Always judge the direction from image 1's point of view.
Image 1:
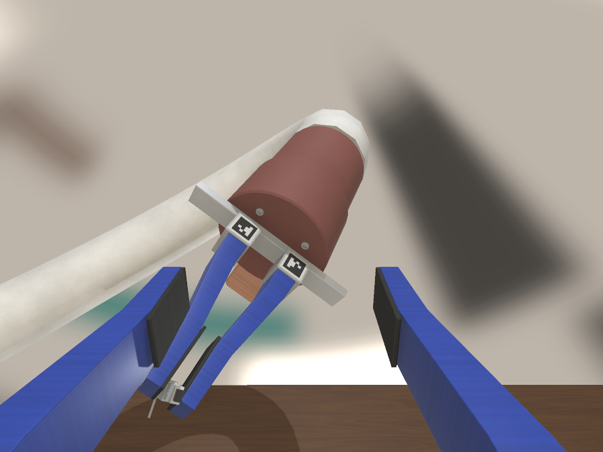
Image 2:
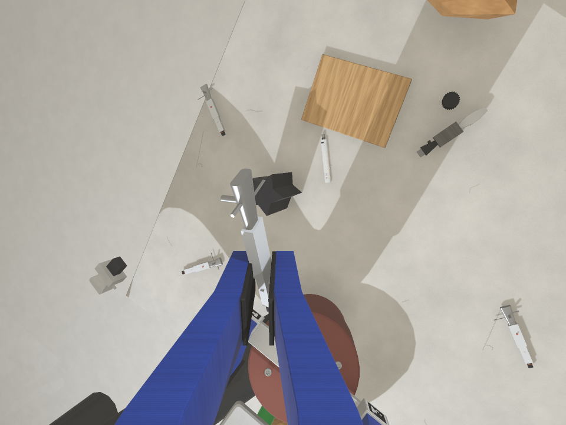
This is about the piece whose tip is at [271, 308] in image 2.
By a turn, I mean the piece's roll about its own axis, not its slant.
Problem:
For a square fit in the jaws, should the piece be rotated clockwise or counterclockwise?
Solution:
Clockwise

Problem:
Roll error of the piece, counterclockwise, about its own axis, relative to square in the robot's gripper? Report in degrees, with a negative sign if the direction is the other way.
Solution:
+19

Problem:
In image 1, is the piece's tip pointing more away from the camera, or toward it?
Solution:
Toward
